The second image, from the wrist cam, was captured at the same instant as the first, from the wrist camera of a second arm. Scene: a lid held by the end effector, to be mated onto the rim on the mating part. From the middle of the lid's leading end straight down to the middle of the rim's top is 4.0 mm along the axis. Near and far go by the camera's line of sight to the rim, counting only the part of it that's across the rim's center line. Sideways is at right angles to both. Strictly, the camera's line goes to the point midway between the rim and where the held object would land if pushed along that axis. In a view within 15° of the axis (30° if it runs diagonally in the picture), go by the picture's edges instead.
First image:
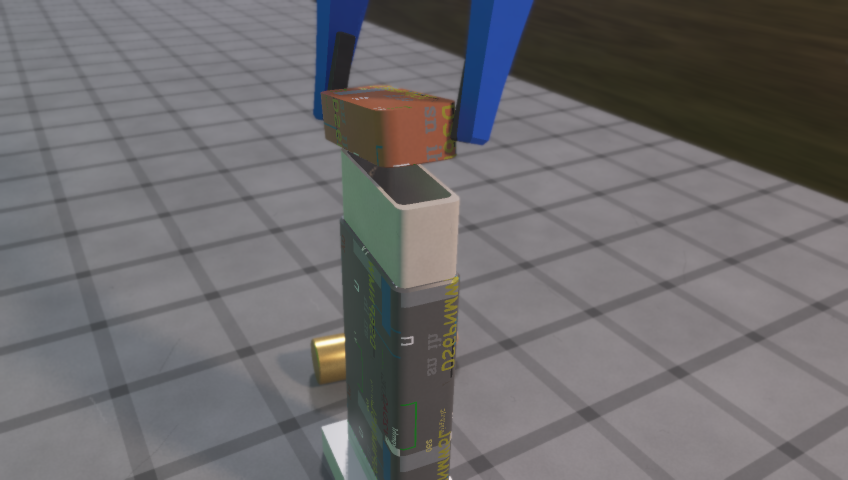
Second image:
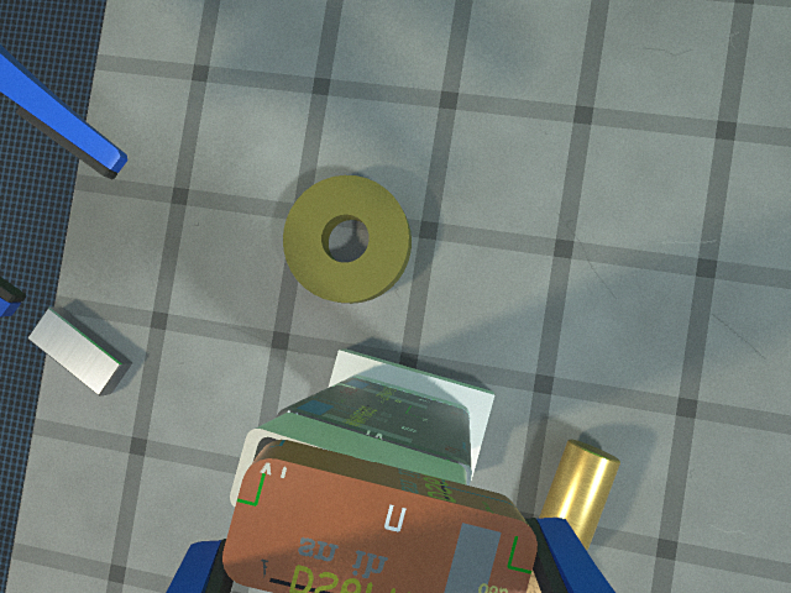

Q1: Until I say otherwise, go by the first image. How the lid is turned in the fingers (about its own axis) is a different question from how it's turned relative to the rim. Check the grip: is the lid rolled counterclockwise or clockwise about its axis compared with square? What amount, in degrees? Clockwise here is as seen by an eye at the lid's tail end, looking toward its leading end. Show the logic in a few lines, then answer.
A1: Across its leading end, its midline runs from (348,152) to (421,141)
Square in the fingers, that would run from (354,153) to (414,140)
So it's rolled about 18° clockwise
=> 18° clockwise
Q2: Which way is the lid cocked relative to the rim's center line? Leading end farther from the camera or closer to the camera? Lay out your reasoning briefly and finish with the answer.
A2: Leading end at (385,146)
10 mm back along its center line: (382,107)
If it were straight, that would be at (385,108)
The difference has a component of 1.8 px farther from the camera
At about 1.19 px/mm, that's 1.8 / 1.19 = 1.5 mm
Its tail end leans asin(1.5 / 10) = 9° that way, so its leading end points closer to the camera
=> Closer
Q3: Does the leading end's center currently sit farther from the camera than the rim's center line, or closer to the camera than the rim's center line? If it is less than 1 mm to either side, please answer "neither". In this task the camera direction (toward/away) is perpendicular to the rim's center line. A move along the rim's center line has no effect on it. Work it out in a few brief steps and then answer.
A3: The first image: leading end at (385,146), rim at (395,171)
The second image: leading end at (380,521), rim at (345,500)
Let g be the gap along the axis, d the offset away from the first image's camera, and s the offset to the right in the first image
s ≈ -2.5 mm
In the first image it looks 6.4 mm out along the axis: 0.93 g + 0.38 d = 6.4
In the second image it looks 7.1 mm across the axis (right is positive): 1.0 d - 0.06 s = 7.1
Solving: g = 4.0 mm, d = 7.0 mm
=> Farther
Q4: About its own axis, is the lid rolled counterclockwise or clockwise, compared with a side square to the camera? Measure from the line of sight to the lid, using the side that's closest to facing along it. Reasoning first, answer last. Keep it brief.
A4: Across its leading end, its midline runs from (348,152) to (421,141)
Square to the camera, that would run from (346,149) to (424,144)
So it's rolled about 21° counterclockwise
=> Counterclockwise
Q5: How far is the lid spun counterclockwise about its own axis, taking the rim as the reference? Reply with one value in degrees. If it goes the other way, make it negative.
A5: +1
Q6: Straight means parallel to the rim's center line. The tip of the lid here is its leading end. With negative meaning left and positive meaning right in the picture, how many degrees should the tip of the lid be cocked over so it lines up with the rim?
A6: -4°
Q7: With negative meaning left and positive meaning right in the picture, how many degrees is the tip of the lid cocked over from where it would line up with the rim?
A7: 4°
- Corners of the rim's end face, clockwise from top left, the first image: (338,147), (392,140), (463,200), (399,211)
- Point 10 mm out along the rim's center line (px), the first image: (395,133)
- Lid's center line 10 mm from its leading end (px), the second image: (381,544)
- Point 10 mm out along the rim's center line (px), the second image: (333,517)
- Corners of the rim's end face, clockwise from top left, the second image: (249,425), (469,494), (446,579), (226,505)
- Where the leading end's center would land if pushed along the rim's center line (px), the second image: (383,514)
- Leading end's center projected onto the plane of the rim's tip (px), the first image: (385,161)
